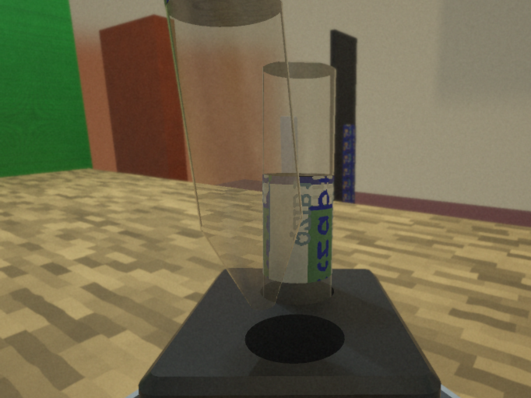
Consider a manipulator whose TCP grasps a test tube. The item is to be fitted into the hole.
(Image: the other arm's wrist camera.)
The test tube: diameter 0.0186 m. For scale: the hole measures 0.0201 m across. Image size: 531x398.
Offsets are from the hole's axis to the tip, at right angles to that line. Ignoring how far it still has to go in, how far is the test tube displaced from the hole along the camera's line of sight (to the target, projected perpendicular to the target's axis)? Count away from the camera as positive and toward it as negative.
-2.0 mm
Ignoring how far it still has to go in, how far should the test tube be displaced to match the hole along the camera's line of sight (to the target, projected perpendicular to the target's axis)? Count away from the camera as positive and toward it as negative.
+2.0 mm
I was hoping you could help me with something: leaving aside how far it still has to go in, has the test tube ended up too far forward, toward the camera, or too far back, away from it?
forward
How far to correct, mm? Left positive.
-6.3 mm
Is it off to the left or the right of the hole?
left
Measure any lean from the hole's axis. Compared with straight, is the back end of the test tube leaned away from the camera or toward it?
Toward the camera
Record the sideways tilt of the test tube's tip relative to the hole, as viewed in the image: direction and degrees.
Right, 6.3°
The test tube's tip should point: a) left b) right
a
